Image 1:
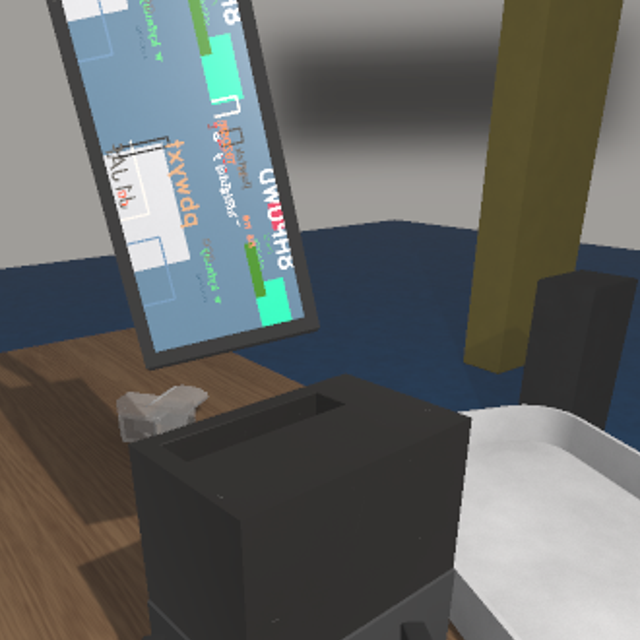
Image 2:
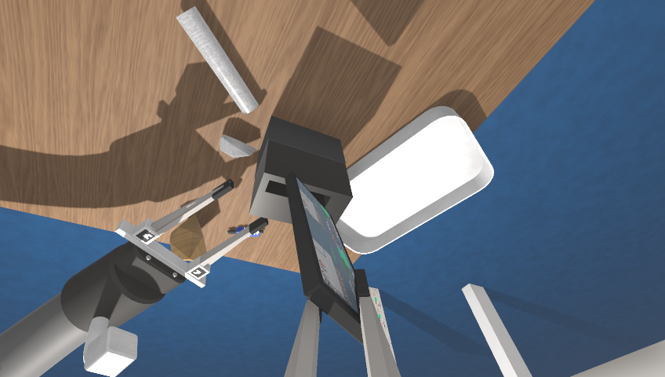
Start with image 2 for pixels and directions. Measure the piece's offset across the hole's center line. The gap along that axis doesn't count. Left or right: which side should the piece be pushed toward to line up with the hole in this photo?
left
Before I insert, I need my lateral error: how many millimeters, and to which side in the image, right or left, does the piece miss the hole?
8.5 mm, right
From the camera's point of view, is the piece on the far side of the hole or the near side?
The near side
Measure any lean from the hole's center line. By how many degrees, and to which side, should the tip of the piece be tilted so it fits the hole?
6° to the right
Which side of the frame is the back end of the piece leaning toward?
Right
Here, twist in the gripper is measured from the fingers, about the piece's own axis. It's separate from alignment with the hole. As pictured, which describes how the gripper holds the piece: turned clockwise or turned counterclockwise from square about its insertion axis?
It's held turned counterclockwise from square.
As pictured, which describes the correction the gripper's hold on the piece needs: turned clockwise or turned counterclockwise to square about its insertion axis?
It needs to be turned clockwise.
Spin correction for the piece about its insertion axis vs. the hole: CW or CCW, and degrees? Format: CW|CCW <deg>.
CCW 32
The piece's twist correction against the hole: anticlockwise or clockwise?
The twist correction is anticlockwise.
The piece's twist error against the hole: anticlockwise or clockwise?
The twist error is clockwise.
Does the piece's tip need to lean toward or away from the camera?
It needs to lean toward the camera.
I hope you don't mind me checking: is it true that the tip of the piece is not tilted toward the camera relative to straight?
Yes
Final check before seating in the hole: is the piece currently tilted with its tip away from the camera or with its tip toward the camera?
It is tilted with its tip 17° away from the camera.
